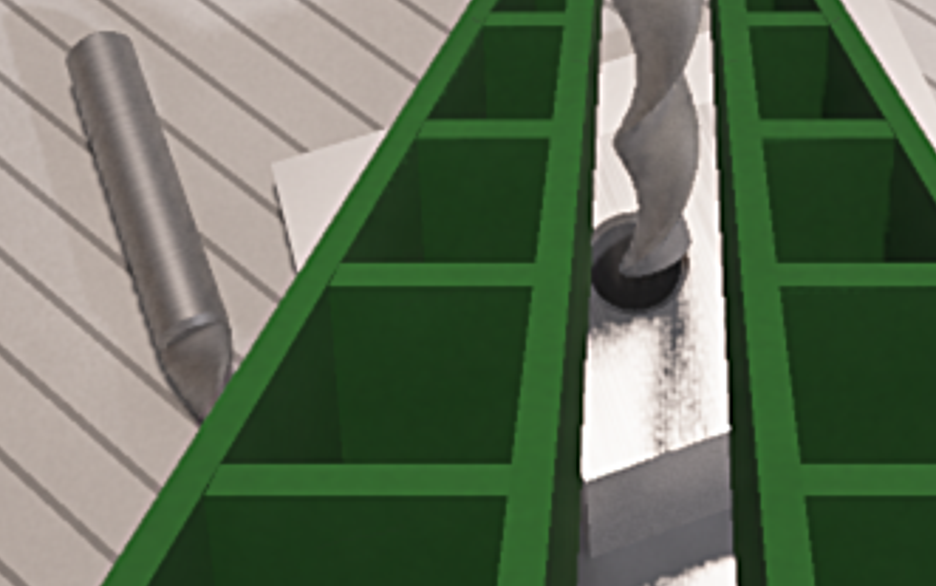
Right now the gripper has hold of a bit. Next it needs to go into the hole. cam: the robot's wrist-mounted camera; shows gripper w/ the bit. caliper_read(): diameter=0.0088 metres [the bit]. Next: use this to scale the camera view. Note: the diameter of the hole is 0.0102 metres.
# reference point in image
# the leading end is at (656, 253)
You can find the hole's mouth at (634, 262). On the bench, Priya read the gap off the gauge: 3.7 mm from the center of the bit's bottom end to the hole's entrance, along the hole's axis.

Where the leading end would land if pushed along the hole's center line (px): (655, 268)
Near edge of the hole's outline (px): (634, 307)
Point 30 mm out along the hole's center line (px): (633, 127)
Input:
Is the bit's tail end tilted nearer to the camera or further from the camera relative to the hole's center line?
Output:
Further
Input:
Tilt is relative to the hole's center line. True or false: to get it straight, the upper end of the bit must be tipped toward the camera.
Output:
True
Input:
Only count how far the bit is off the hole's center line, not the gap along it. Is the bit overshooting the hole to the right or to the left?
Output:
right
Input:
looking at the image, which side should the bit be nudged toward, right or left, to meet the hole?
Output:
left
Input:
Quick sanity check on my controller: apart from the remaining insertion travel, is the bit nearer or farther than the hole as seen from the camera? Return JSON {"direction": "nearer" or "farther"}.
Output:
{"direction": "nearer"}
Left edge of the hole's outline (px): (587, 262)
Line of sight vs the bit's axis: 35.4°
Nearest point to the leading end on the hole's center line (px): (634, 247)
